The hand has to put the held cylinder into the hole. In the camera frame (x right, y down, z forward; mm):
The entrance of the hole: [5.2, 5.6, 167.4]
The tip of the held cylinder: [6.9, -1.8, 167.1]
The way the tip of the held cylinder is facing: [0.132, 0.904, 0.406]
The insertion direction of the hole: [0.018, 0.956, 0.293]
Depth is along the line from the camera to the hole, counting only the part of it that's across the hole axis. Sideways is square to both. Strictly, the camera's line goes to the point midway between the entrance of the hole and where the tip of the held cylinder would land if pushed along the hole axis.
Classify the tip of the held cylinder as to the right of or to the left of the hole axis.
Right
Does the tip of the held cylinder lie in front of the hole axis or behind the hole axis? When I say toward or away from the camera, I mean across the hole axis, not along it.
Behind
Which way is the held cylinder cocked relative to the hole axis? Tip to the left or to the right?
Right
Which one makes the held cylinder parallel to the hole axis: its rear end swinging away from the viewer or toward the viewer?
Away
